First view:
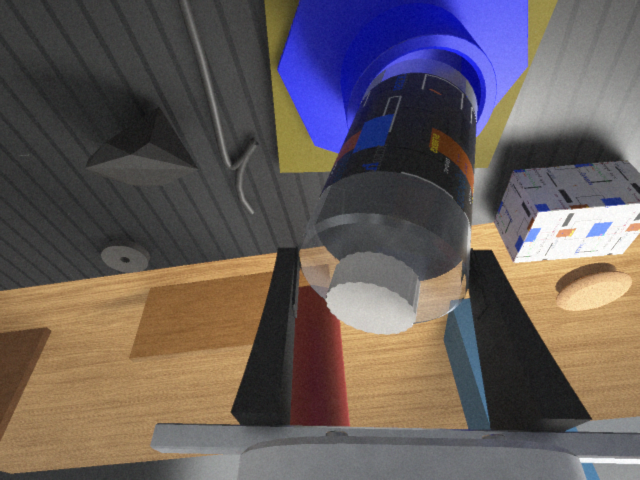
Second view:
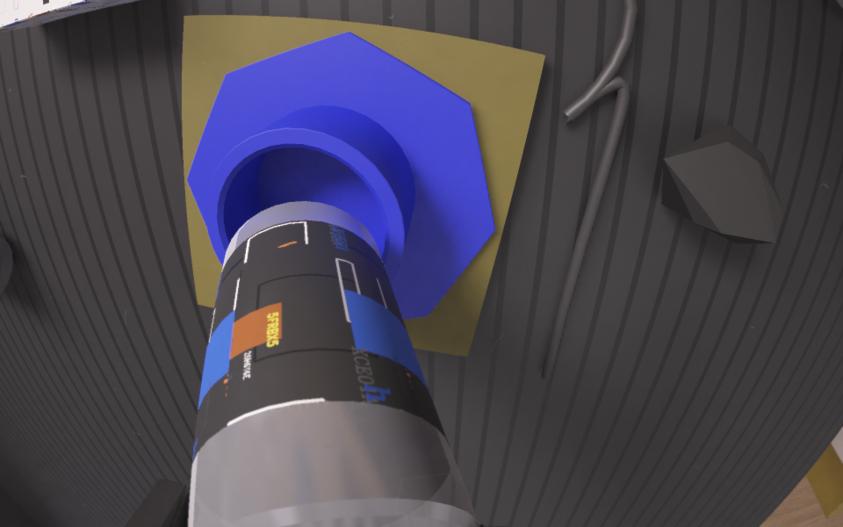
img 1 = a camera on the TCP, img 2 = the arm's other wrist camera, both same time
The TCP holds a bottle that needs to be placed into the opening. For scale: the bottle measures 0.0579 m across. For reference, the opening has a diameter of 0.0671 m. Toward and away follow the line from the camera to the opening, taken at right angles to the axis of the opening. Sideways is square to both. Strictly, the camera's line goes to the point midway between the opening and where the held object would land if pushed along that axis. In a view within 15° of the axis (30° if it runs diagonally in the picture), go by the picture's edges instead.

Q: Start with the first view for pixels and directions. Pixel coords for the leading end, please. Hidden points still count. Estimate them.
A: (417, 114)
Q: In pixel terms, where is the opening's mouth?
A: (420, 112)
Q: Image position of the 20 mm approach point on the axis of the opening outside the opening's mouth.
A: (428, 132)
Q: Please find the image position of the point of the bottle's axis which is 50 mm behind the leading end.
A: (402, 173)
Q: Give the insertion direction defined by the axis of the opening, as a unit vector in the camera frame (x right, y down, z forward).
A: [-0.04, -0.75, 0.66]
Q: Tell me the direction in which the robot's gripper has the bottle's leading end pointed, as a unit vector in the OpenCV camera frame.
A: [0.29, -0.72, 0.63]
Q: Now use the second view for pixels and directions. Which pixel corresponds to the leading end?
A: (302, 272)
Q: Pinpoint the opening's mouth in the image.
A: (298, 233)
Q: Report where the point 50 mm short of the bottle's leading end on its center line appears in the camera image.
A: (310, 369)
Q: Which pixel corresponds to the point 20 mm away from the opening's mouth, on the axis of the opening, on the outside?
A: (281, 258)
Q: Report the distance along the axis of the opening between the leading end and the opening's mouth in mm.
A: 14.5 mm
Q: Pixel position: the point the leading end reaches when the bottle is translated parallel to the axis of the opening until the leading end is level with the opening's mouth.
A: (313, 253)
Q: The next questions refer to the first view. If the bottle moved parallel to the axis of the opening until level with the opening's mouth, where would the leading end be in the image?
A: (411, 99)
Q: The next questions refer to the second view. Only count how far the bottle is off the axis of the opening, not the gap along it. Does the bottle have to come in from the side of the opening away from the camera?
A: Yes
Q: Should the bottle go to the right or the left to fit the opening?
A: It should go to the left.
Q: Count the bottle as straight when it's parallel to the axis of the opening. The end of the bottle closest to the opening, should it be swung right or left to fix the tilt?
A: It should be swung right.
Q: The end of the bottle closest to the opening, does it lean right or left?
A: It leans left.
